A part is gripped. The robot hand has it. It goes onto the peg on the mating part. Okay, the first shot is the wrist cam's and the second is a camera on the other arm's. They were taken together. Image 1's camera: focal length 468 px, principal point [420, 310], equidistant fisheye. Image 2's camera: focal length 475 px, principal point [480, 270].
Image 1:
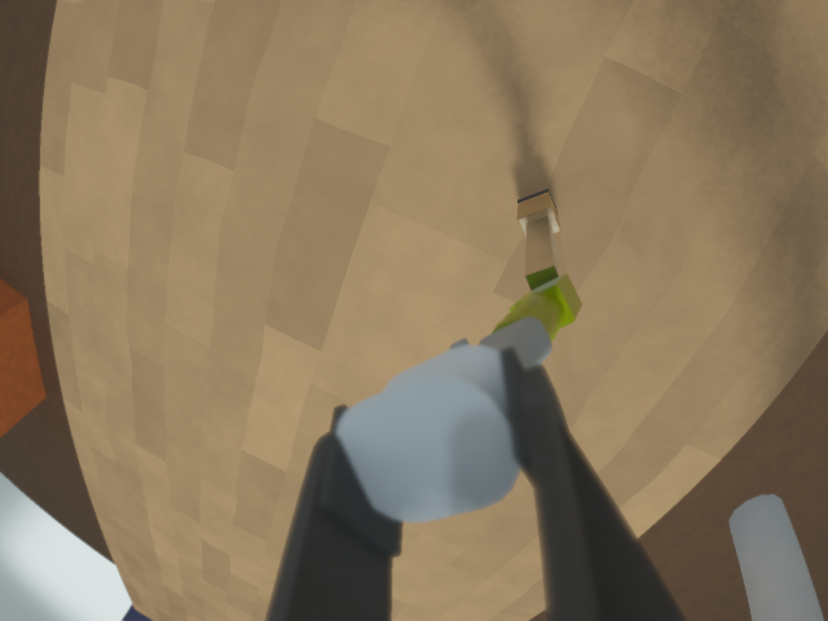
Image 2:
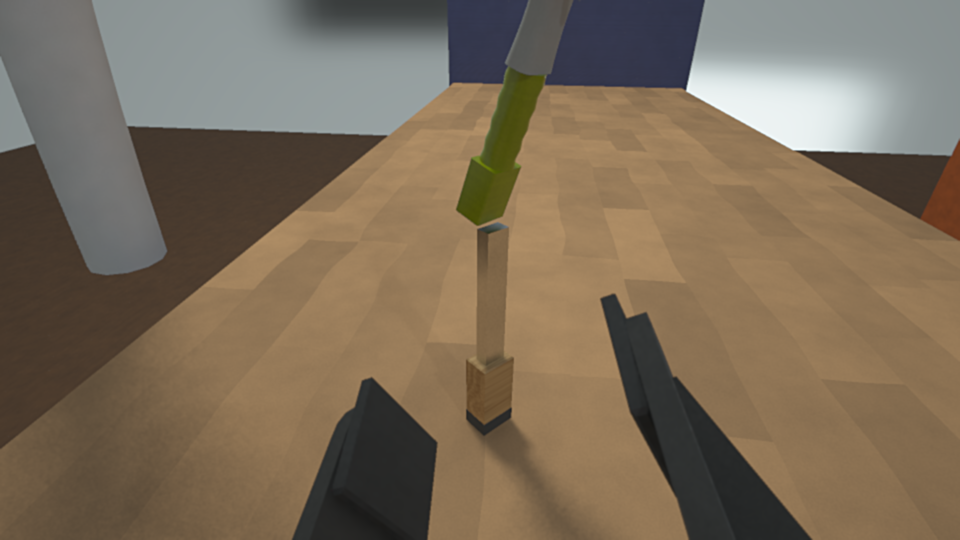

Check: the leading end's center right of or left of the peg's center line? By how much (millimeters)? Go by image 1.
Right, 2.9 mm
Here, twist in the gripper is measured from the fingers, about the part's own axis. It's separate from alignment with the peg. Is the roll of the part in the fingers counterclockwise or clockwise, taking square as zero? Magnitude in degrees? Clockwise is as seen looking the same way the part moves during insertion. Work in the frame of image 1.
Counterclockwise, 6 degrees
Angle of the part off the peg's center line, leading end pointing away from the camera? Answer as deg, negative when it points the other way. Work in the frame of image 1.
15
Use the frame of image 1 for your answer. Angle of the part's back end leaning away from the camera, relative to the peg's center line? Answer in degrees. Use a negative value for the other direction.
-15
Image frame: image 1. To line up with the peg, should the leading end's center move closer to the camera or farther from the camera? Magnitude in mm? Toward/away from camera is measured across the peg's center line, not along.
Closer, 5.4 mm
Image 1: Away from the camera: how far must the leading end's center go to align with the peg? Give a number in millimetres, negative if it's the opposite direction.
-5.4
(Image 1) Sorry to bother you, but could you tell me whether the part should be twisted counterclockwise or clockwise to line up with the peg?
Clockwise
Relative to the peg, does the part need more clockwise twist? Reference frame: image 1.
Yes.
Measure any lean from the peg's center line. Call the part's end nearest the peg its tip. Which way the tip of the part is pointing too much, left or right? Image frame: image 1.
It points too much to the right.
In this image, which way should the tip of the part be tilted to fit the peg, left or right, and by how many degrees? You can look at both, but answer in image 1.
Left, 10 degrees
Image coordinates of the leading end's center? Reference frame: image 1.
[553, 299]
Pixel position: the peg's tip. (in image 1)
[543, 279]
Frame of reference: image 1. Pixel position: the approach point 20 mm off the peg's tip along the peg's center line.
[544, 307]
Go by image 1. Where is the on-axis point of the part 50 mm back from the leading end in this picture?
[516, 345]
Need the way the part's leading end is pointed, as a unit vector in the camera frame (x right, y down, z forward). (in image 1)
[0.42, -0.21, 0.88]
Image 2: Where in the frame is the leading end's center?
[479, 213]
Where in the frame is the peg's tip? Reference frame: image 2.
[493, 227]
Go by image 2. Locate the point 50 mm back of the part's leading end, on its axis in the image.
[526, 73]
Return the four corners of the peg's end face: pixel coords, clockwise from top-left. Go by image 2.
[477, 228], [497, 221], [509, 226], [488, 234]
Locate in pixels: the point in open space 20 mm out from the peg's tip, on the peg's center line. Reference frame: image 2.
[494, 172]
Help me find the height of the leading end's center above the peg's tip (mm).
3.9 mm
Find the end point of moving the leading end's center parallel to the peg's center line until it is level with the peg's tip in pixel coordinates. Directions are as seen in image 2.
[479, 223]
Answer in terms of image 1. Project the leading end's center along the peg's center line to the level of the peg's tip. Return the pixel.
[553, 294]
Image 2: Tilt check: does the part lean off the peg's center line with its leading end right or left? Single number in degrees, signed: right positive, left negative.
-16
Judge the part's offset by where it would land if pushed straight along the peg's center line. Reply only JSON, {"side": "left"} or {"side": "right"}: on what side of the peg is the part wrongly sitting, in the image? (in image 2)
{"side": "left"}
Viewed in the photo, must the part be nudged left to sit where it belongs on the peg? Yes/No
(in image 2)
No
